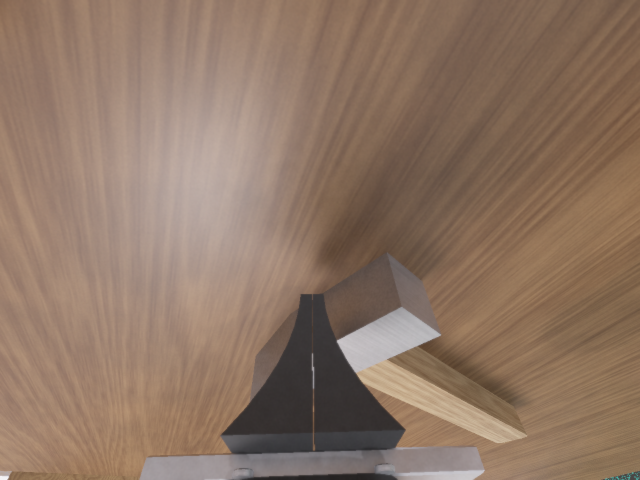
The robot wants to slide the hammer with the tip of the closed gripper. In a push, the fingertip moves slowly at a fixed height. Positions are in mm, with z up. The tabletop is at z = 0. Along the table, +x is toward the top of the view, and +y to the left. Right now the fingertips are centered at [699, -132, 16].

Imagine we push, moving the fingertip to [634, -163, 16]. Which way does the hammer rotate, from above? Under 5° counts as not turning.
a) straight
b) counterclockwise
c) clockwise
a

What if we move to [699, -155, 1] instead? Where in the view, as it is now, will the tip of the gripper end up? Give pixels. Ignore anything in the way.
[365, 274]
